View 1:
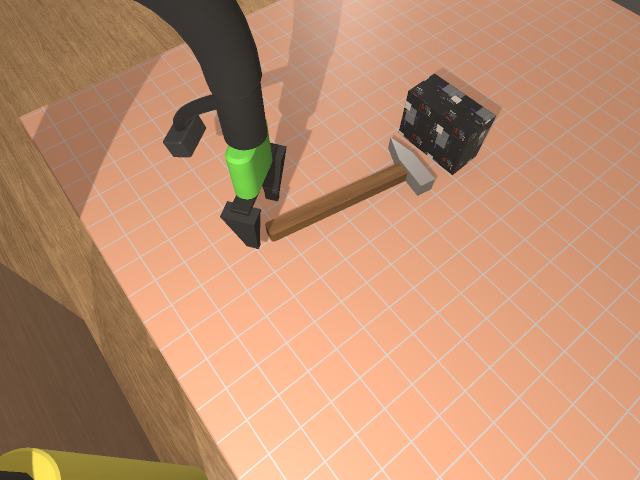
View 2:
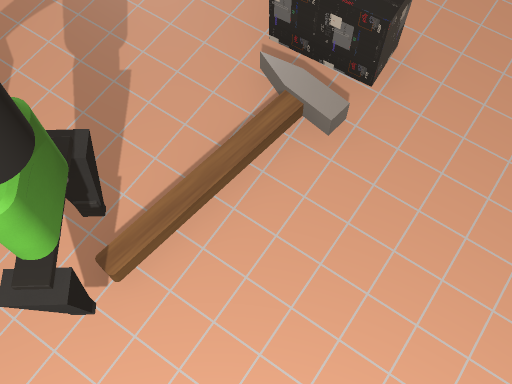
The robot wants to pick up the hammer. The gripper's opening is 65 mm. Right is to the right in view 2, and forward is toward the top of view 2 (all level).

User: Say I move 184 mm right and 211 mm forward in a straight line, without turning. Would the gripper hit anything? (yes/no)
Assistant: yes
